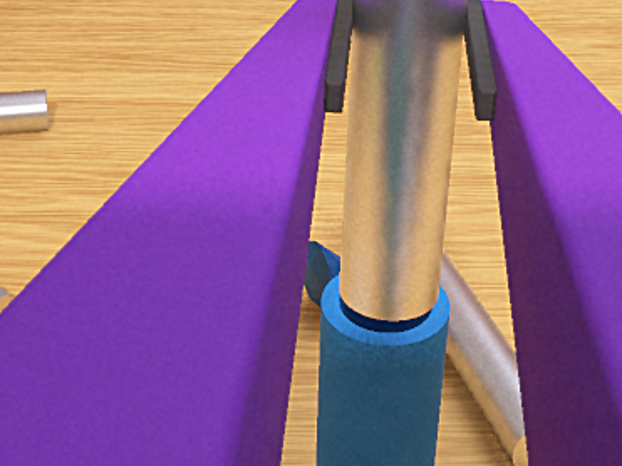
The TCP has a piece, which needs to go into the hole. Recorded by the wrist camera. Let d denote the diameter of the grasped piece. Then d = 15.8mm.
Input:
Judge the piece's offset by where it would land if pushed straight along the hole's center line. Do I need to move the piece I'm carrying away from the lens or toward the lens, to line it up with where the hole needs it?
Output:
I need to move it away from the lens.

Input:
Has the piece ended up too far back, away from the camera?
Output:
No

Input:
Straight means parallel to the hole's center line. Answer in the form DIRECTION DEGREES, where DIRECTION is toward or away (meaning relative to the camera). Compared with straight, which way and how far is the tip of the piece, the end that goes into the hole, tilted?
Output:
toward 1.9

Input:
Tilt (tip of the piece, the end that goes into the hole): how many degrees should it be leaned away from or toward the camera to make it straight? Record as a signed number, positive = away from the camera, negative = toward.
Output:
1.9°
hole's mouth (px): (385, 302)
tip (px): (388, 289)
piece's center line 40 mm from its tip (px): (406, 55)
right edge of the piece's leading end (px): (438, 293)
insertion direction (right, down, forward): [-0.05, 0.91, 0.41]
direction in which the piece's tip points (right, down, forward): [-0.05, 0.92, 0.38]
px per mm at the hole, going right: 5.8
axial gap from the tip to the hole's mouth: 11.4 mm
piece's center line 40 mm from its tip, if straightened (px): (404, 59)
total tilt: 1.9°
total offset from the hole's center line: 11.5 mm
